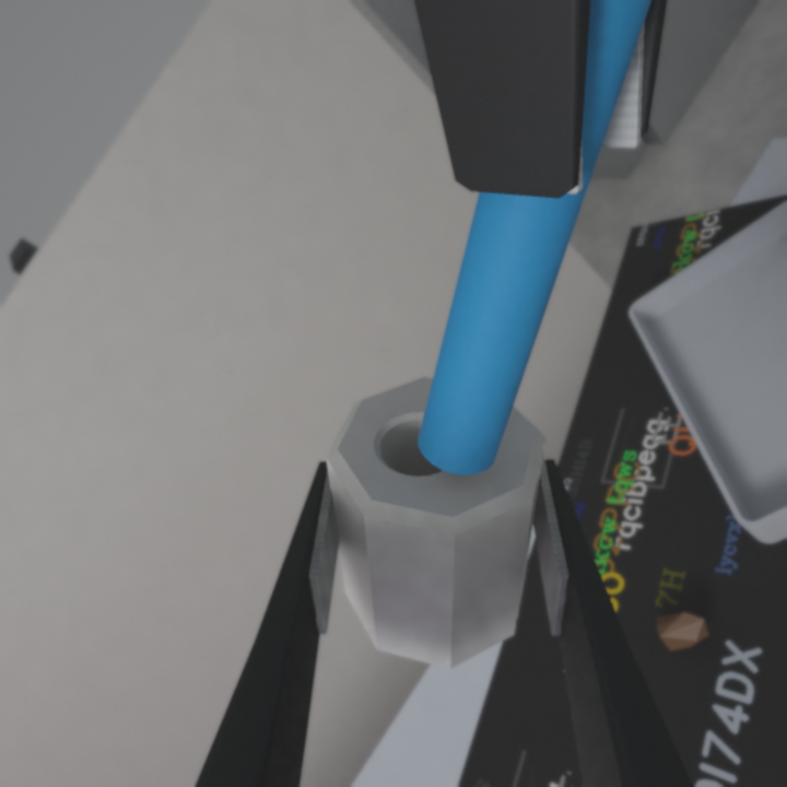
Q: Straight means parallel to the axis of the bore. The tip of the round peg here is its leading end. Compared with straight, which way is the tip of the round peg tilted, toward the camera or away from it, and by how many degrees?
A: Toward the camera, 4.8°
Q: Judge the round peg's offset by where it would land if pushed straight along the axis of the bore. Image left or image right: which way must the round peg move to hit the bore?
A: Image left
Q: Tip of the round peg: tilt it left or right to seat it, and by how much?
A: Right by 11.4°
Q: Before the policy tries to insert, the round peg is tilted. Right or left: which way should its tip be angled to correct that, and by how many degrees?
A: Right, 11.4 degrees
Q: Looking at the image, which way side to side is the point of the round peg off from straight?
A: Left
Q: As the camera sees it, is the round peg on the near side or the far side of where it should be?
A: the near side
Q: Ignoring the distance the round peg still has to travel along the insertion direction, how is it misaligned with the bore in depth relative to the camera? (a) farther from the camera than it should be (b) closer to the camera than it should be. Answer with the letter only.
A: b
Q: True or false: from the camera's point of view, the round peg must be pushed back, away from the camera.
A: True
